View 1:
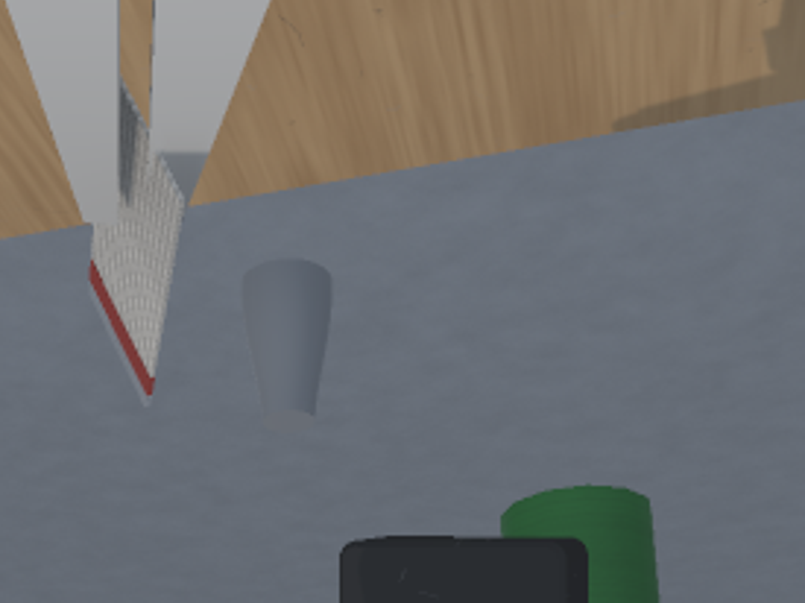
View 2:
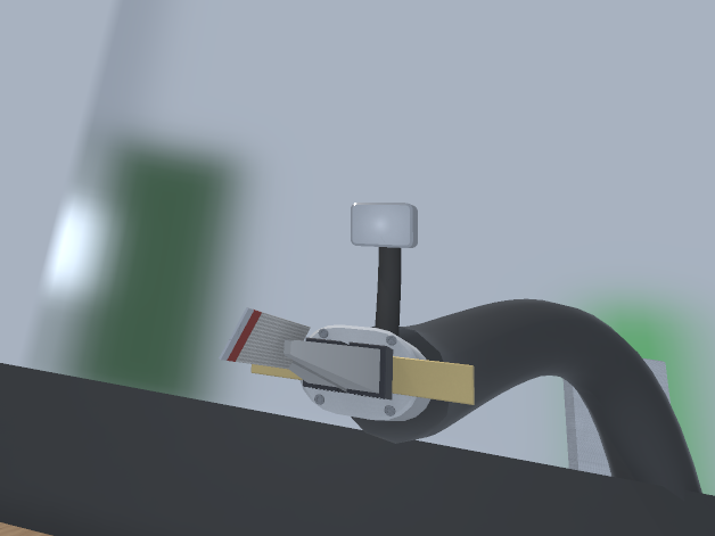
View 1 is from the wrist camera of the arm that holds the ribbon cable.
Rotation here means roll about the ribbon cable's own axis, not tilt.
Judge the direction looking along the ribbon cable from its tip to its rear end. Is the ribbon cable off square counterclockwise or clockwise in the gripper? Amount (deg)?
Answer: Clockwise, 26.1°
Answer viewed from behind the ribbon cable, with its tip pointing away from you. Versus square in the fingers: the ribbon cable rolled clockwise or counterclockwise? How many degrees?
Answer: Counterclockwise, 26.1°
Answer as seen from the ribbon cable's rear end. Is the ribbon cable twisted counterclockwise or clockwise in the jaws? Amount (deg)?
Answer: Counterclockwise, 26.1°
